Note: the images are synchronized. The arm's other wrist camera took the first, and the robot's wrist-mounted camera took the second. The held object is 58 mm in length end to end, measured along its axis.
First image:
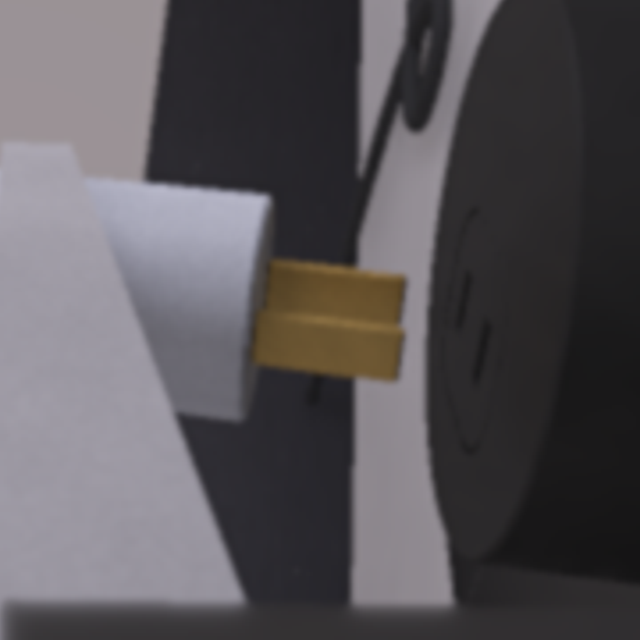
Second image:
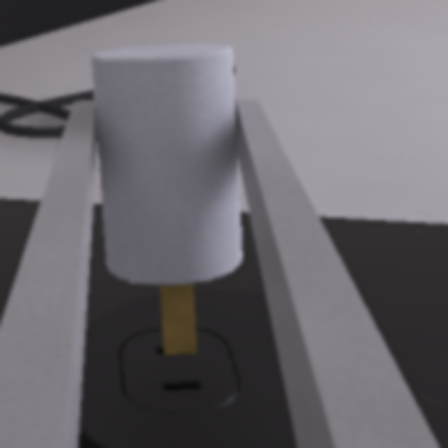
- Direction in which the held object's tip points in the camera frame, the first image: [0.96, 0.11, -0.27]
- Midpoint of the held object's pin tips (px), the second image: (179, 338)
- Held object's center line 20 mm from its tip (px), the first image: (227, 305)
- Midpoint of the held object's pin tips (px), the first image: (403, 327)
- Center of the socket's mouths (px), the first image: (471, 327)
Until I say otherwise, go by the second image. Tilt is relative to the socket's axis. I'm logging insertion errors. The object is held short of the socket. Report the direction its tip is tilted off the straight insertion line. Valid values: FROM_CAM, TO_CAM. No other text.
TO_CAM
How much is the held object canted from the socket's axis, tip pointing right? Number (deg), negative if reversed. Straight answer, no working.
2.6
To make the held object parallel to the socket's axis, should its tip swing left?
Yes
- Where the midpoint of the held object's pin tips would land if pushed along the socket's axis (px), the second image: (179, 372)
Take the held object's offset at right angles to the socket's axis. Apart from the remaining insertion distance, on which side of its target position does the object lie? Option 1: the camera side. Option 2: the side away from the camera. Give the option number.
1
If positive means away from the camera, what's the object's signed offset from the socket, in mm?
-2.1 mm
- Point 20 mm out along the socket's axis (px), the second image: (176, 279)
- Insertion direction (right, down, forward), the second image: [0.02, 0.96, 0.27]
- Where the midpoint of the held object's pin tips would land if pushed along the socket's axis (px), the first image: (474, 335)
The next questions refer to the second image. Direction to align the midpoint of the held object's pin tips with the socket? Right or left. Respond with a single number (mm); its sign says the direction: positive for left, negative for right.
0.3
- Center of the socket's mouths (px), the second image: (177, 366)
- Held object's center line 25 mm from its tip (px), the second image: (171, 219)
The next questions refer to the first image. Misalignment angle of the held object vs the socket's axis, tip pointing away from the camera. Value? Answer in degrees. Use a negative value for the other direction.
-7.0
